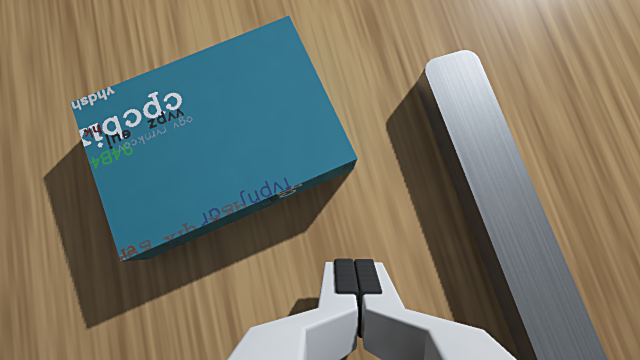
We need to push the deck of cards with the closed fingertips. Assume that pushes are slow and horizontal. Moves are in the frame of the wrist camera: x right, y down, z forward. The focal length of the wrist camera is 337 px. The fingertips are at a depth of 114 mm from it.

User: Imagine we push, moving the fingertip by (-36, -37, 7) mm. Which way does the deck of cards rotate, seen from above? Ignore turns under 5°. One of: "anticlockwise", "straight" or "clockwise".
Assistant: straight

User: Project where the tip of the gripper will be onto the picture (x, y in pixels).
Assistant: (251, 171)
